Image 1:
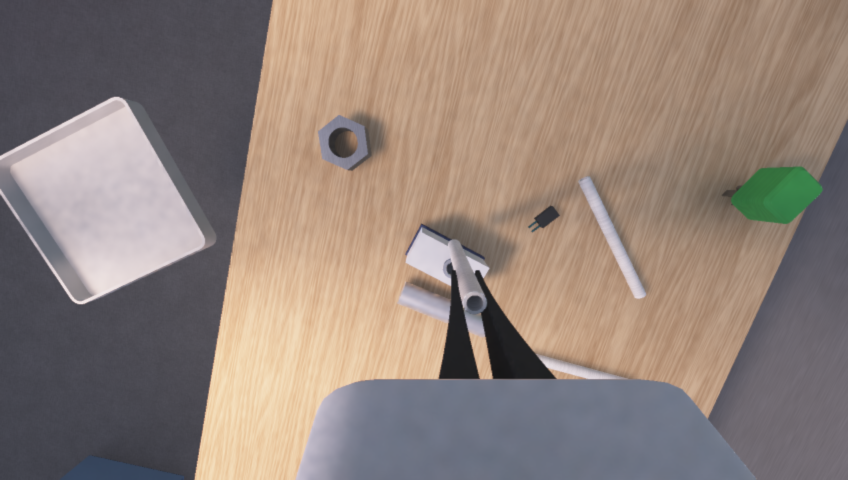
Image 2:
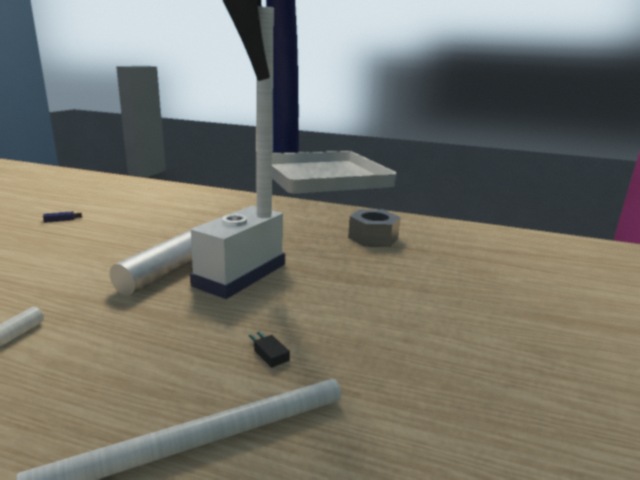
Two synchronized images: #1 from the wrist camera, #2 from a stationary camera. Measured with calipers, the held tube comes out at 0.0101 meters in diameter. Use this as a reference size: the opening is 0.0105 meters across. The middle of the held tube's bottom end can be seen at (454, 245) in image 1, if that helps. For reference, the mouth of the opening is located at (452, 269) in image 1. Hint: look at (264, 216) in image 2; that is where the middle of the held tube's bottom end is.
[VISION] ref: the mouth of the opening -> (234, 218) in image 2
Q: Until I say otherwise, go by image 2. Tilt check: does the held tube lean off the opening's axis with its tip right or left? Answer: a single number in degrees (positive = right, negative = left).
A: 0
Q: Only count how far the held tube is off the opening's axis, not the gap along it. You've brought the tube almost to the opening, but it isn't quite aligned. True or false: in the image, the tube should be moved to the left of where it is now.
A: True
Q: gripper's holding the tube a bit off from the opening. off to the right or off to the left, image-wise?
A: to the right
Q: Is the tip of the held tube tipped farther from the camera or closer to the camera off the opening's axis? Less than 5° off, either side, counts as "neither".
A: neither
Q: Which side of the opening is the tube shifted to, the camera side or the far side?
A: The camera side, 4.3 mm.
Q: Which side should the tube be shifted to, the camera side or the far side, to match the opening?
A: The far side, 4.3 mm.
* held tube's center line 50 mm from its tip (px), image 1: (459, 260)
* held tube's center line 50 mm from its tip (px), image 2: (264, 140)
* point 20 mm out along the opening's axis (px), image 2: (233, 189)
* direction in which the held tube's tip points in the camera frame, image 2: [-0.04, 0.94, 0.35]
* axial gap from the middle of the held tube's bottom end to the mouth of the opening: 2.7 mm
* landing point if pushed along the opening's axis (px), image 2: (264, 220)
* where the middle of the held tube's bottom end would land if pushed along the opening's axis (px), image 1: (453, 244)
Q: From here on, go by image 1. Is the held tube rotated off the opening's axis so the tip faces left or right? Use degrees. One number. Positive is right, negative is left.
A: 1
